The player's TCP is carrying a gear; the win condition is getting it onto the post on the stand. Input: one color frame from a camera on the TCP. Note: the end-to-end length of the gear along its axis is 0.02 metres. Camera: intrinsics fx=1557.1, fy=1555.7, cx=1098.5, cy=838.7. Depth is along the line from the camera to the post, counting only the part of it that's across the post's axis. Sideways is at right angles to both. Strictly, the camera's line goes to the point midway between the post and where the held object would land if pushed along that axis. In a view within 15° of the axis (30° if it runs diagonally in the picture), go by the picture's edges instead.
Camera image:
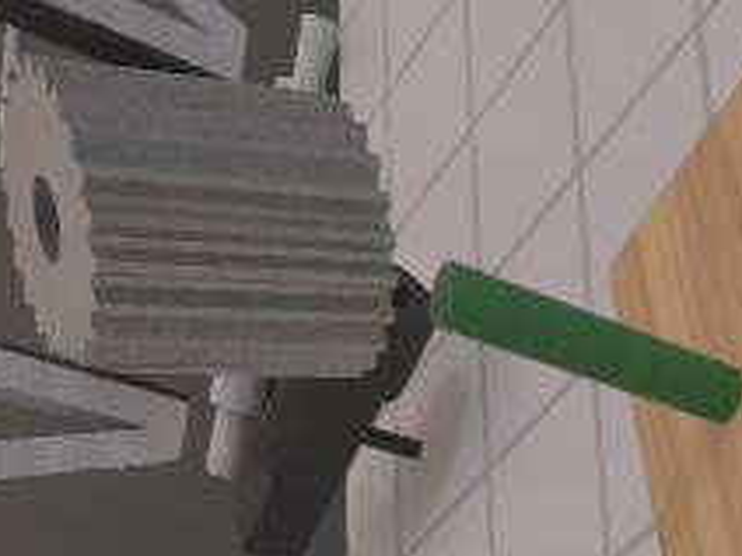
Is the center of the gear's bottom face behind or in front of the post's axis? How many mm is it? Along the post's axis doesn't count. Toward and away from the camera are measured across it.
1 mm behind
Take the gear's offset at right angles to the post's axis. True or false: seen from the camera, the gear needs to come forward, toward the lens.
True
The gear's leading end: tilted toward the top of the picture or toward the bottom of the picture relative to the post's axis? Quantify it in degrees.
17° up
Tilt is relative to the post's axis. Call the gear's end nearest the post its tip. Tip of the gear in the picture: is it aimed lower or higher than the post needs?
higher
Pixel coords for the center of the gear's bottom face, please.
(339, 239)
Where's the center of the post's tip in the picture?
(443, 293)
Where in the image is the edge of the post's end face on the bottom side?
(434, 326)
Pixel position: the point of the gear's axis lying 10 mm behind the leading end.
(200, 229)
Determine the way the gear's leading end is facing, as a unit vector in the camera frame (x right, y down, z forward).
[0.69, -0.20, 0.69]
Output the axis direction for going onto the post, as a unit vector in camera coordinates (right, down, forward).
[0.70, 0.11, 0.71]
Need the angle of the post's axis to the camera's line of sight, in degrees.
71
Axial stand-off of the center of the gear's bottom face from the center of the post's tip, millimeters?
8 mm
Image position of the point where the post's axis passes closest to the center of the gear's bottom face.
(341, 256)
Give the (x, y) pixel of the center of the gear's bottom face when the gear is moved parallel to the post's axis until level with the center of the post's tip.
(441, 276)
